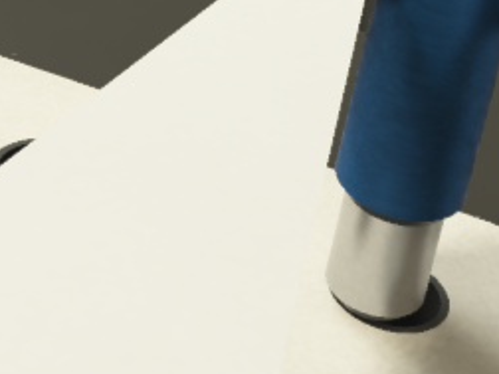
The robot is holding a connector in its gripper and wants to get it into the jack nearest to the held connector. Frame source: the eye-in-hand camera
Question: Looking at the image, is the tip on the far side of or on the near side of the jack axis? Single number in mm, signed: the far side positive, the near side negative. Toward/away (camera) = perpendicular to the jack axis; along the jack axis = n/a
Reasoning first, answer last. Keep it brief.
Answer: Tip at x=371, y=296, jack at x=388, y=291
Gap along the axis ≈ 0.2 mm
Pushed straight in, it lands at x=371, y=298
Its miss has a component of 11.5 px to the near side
Scale that way ≈ 5.5 px/mm
Offset = 11.5 / 5.5 = 2.1 mm
So: -2.1
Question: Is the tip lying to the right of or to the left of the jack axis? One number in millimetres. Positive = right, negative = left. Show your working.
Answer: Tip at x=371, y=296, jack at x=388, y=291
Gap along the axis ≈ 0.2 mm
Pushed straight in, it lands at x=371, y=298
Its miss has a component of 15.4 px left
Scale that way ≈ 9.21 px/mm
Offset = 15.4 / 9.21 = 1.7 mm
So: -1.7
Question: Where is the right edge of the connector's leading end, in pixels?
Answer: x=405, y=307
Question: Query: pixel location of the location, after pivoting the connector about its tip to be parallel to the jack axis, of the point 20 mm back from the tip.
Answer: x=412, y=131
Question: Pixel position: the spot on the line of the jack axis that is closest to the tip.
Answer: x=389, y=290
